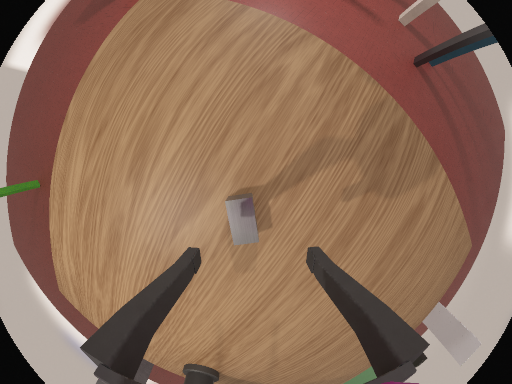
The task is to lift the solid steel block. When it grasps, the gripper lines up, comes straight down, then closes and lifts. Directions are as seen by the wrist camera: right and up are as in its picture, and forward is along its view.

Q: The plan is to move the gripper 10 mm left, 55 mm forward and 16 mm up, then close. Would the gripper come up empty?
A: No.

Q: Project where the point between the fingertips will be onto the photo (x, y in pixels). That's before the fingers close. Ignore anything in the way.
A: (244, 221)

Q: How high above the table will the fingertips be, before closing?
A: 18 mm
